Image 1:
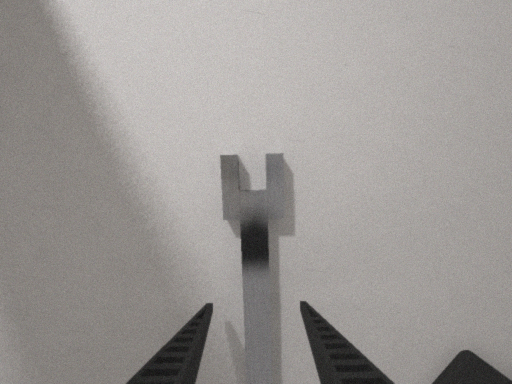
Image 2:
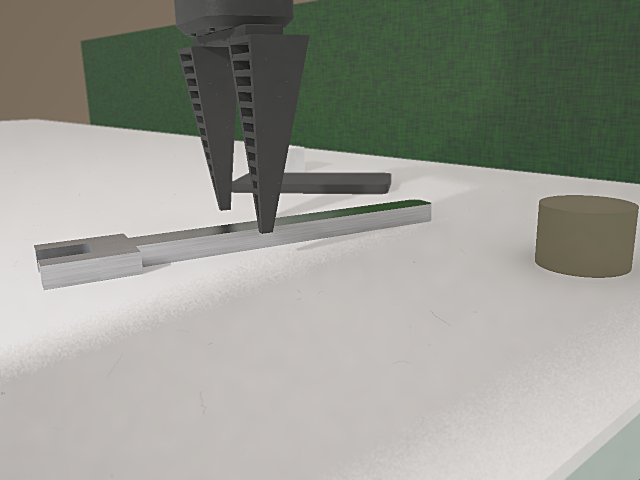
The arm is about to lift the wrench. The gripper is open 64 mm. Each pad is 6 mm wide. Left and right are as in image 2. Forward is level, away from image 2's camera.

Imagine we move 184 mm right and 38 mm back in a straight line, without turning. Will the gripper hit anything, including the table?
Yes.
